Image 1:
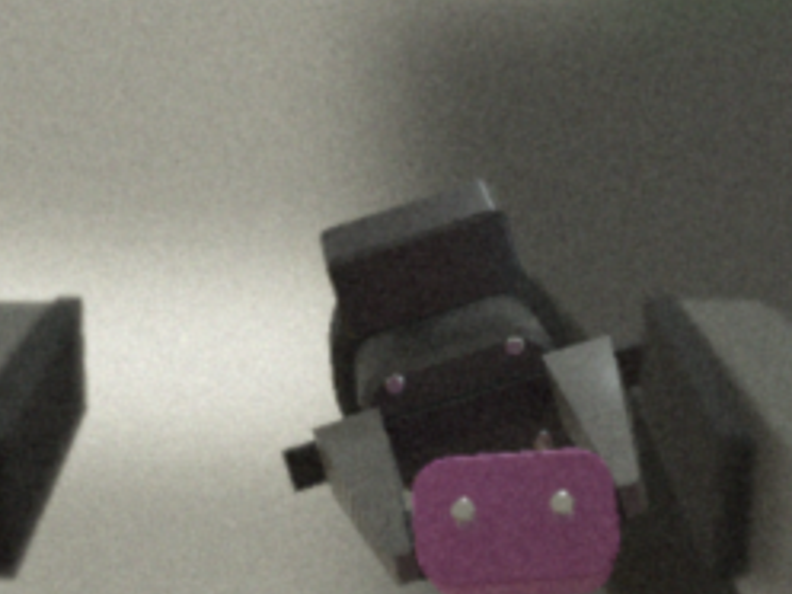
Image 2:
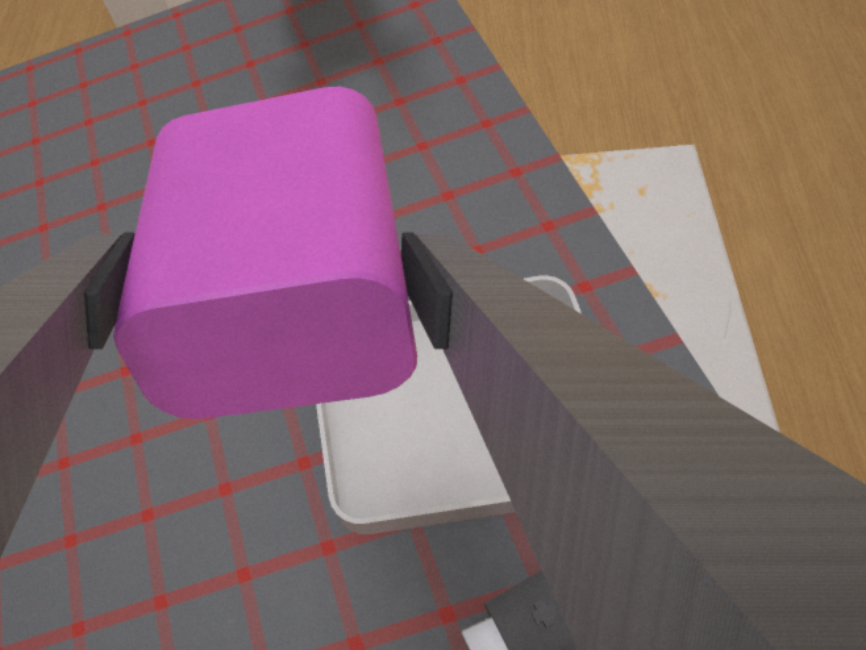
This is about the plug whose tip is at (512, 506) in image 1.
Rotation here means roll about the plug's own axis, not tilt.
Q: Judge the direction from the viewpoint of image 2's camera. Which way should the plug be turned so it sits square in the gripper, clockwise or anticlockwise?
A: clockwise

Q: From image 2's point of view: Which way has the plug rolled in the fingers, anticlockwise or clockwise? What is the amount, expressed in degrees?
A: 13° anticlockwise

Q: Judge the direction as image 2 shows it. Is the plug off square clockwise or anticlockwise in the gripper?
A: anticlockwise

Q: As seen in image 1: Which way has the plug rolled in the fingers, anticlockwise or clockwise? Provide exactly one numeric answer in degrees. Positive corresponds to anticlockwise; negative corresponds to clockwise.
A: -13
